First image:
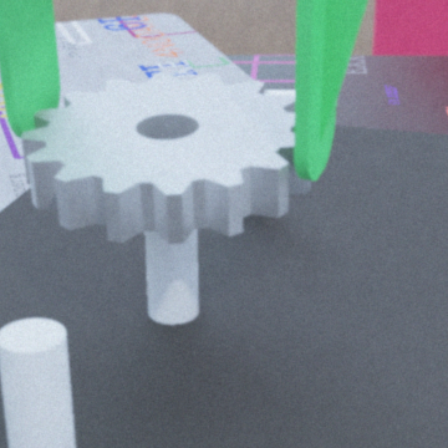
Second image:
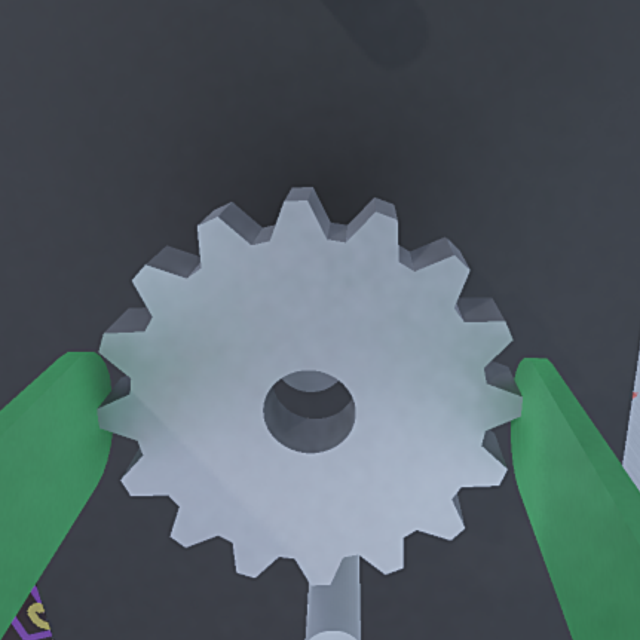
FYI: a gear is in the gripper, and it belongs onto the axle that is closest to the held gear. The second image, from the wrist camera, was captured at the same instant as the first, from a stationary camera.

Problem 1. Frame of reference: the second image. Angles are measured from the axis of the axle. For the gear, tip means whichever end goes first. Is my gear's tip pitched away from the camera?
Yes.
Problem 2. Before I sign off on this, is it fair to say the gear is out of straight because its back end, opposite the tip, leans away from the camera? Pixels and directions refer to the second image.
No
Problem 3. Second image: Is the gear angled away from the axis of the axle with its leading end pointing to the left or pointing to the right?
right
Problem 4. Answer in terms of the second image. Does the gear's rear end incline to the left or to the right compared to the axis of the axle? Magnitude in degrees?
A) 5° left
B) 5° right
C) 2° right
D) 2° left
D
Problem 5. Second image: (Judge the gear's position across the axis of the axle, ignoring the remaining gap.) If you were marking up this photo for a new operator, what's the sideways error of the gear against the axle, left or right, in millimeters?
Right, 0.9 mm
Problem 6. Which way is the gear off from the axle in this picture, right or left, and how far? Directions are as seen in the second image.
Right, 0.9 mm
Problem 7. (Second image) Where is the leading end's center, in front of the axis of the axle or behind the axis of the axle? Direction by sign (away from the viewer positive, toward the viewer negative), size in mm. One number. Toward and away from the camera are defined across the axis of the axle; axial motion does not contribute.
+1.7
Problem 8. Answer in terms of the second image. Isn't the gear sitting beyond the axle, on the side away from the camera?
Yes
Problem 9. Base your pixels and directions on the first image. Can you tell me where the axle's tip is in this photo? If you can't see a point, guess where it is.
[169, 189]
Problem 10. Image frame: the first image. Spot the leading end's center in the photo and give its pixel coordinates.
[169, 172]
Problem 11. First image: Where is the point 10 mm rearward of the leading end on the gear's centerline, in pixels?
[167, 127]
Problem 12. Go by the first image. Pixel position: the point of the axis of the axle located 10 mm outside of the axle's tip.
[168, 142]
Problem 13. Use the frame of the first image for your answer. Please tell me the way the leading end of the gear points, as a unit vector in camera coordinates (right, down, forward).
[0.05, 0.84, 0.54]
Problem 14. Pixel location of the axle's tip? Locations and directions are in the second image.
[310, 361]
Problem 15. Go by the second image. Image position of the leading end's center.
[314, 381]
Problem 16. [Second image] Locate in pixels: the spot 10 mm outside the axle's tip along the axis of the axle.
[307, 396]
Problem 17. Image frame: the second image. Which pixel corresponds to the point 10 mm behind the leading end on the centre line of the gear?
[309, 412]
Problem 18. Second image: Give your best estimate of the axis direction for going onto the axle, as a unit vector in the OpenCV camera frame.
[-0.02, -0.42, 0.91]
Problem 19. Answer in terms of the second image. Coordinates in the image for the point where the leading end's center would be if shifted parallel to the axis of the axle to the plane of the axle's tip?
[315, 371]
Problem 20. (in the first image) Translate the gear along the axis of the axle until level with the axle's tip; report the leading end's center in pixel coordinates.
[170, 186]
